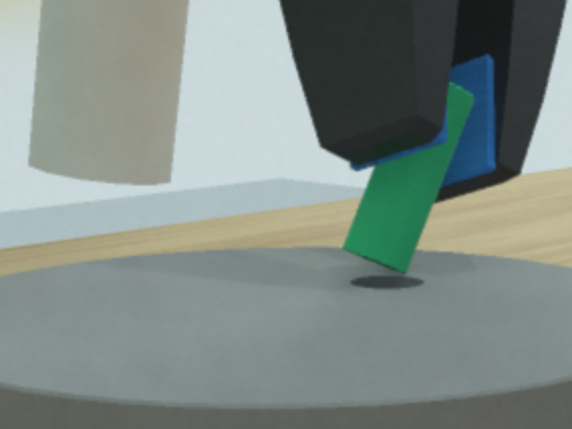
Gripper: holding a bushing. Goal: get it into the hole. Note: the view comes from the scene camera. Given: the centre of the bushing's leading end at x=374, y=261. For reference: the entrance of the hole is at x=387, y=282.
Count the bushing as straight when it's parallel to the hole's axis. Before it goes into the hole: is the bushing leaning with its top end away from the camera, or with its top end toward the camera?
away

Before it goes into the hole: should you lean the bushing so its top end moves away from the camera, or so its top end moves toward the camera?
toward

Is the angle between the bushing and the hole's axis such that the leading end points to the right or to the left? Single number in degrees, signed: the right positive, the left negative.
-21.8

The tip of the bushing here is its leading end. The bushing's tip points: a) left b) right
a

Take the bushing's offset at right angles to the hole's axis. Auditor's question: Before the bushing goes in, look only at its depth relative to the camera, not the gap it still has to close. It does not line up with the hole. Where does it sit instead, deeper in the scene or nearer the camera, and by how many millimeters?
Deeper in the scene, 4.2 mm

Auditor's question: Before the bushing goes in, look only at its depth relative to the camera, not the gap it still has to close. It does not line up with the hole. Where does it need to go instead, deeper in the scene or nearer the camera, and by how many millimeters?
Nearer the camera, 4.2 mm
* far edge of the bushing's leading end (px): x=371, y=261
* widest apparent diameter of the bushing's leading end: 69 px
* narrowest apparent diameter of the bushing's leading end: 3 px
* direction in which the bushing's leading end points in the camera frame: [-0.36, 0.93, -0.02]
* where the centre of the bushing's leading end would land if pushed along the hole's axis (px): x=374, y=276
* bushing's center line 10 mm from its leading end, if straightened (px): x=373, y=185
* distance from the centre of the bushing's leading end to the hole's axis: 4.5 mm
